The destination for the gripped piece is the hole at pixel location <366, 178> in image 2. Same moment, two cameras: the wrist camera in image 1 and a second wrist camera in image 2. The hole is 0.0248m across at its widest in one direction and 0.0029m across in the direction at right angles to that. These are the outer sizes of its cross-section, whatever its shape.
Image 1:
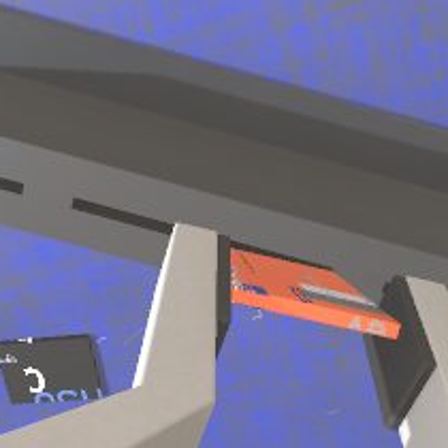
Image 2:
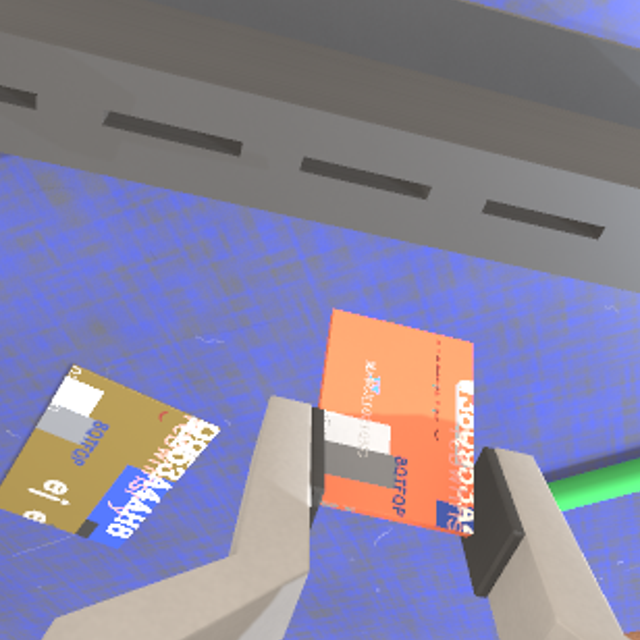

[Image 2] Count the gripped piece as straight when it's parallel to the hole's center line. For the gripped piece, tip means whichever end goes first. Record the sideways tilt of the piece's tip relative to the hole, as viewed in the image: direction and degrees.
Right, 13°

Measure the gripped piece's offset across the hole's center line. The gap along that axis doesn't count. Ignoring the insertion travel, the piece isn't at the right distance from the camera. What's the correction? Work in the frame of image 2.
Bring it closer to the camera.

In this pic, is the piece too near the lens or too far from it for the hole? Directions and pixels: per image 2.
Too far

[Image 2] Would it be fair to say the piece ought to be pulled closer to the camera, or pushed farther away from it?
pulled

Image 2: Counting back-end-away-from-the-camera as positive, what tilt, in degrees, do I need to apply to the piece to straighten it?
-16 degrees

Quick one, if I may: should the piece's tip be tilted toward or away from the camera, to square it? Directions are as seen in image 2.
Away
